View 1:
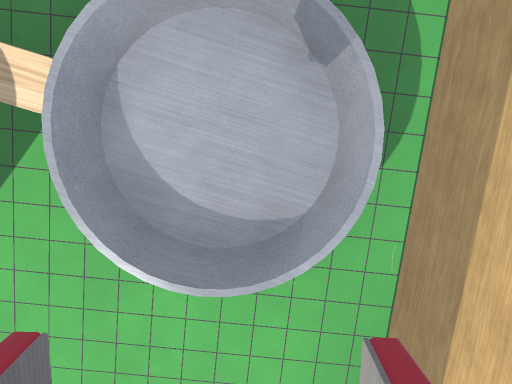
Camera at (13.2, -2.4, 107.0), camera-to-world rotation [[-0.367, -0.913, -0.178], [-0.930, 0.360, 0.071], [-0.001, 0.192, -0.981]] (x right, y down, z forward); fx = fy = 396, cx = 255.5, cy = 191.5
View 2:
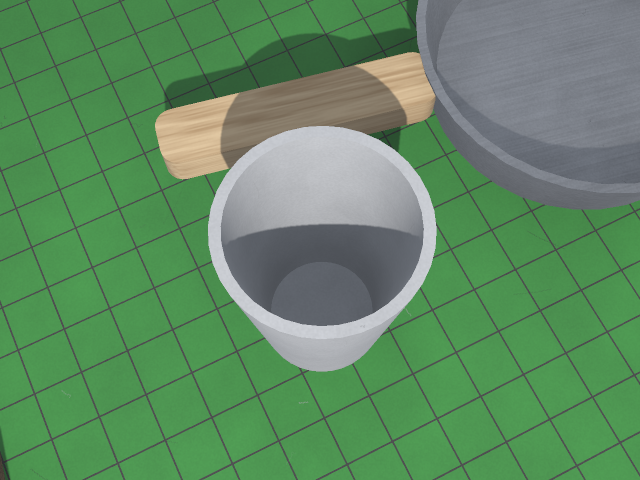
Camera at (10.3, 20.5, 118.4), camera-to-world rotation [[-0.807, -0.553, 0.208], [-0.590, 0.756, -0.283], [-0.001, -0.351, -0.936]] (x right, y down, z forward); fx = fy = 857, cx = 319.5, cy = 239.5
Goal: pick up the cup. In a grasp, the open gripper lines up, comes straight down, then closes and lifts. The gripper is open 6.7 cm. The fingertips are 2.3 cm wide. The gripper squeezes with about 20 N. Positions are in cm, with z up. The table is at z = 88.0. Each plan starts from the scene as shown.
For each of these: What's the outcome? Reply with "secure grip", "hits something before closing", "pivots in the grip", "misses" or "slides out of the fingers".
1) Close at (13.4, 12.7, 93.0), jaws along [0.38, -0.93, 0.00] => secure grip
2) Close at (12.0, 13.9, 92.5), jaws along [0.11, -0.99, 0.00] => slides out of the fingers
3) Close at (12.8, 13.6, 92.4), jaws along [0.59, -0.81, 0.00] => hits something before closing
